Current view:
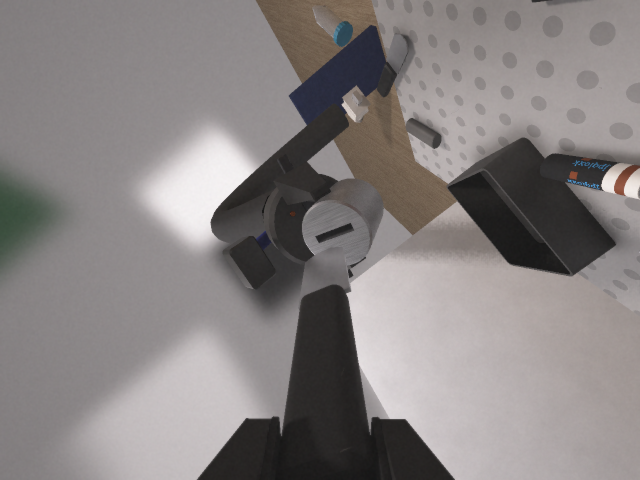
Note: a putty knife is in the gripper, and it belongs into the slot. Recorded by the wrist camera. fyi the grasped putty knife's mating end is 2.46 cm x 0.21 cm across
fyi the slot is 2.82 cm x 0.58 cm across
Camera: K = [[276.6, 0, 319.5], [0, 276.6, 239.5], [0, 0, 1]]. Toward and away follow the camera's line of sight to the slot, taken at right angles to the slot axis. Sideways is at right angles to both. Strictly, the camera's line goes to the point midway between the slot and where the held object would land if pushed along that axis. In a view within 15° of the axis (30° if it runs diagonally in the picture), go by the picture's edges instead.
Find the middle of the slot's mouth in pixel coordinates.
[334, 233]

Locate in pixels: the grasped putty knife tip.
[324, 251]

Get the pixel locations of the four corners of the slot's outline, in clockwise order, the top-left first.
[314, 236], [350, 222], [354, 230], [318, 243]

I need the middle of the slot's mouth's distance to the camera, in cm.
18.4 cm

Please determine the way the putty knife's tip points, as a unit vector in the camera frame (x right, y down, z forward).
[0.01, -0.33, 0.94]

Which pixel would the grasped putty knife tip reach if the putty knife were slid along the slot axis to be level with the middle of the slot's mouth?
[331, 240]

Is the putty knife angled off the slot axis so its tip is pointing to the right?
no

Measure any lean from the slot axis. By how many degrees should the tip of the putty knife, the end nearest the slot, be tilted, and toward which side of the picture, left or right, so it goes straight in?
12° to the right

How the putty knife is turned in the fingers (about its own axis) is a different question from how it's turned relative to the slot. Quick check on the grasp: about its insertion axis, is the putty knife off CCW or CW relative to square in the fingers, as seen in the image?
CCW

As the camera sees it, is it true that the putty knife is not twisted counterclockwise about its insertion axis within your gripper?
No

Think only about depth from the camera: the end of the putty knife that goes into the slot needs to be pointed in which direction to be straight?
Toward the camera

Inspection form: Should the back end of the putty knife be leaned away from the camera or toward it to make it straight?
The back end should be leaned 18° away from the camera.

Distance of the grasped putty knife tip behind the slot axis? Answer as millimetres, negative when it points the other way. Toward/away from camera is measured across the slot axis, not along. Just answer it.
5.5

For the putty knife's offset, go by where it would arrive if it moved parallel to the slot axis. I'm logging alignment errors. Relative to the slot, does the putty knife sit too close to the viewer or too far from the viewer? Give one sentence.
It sits too far from the viewer.

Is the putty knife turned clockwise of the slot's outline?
Yes.
